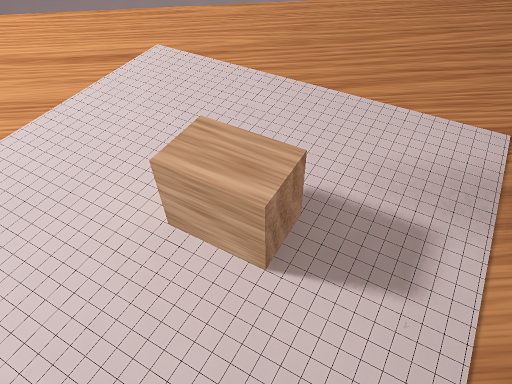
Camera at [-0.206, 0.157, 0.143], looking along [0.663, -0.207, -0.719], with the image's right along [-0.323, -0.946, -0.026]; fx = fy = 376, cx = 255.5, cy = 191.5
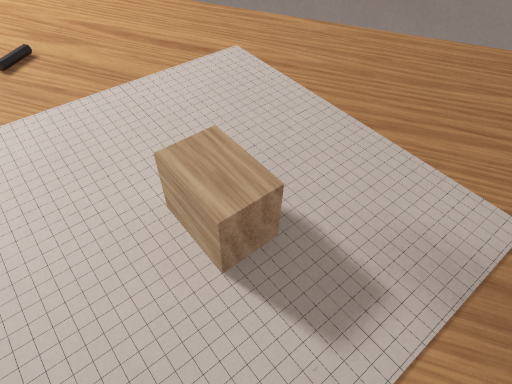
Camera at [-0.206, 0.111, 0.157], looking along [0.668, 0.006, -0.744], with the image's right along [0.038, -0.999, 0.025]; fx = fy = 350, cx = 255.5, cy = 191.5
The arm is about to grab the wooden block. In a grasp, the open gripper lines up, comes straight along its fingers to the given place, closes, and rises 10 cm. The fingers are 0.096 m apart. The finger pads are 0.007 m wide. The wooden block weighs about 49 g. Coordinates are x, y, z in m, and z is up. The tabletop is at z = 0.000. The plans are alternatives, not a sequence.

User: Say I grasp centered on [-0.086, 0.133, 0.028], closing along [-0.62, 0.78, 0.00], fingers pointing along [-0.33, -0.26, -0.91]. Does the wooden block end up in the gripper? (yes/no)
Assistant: yes

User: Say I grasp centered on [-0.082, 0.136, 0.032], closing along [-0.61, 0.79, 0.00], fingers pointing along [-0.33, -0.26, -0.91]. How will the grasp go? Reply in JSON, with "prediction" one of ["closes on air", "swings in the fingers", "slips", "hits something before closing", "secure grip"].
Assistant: {"prediction": "secure grip"}

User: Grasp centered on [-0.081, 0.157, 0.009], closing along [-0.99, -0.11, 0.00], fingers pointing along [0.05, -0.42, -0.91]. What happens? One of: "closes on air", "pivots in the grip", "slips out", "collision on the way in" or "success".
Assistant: slips out

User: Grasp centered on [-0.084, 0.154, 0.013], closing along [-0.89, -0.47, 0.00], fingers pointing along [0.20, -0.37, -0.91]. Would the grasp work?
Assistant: No
